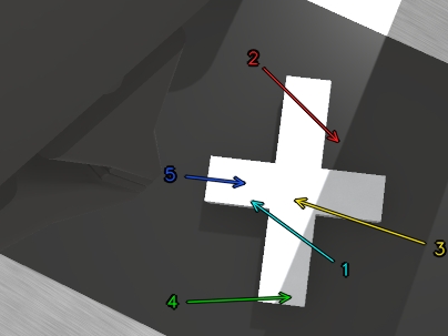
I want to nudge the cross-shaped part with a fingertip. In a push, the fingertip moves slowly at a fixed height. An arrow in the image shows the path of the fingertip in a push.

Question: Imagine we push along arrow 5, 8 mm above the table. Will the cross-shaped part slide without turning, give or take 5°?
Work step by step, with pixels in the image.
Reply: The push goes from (186, 176) to (243, 183).
In the image, it goes mostly right.
The center of mass is at (295, 189).
The push's line passes through the center of mass.
Pushing right, through the center of mass, slides it with almost no turn.
Answer: Yes
